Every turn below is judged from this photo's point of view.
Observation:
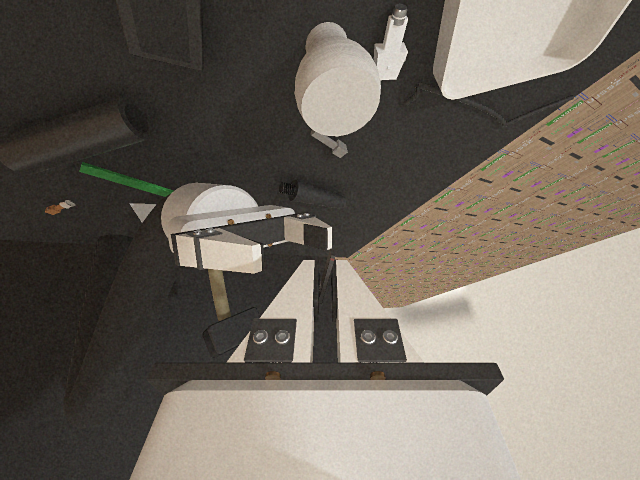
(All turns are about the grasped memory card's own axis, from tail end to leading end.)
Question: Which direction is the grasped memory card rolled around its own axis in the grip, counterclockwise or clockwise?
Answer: Clockwise
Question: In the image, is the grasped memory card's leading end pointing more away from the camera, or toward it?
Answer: Away
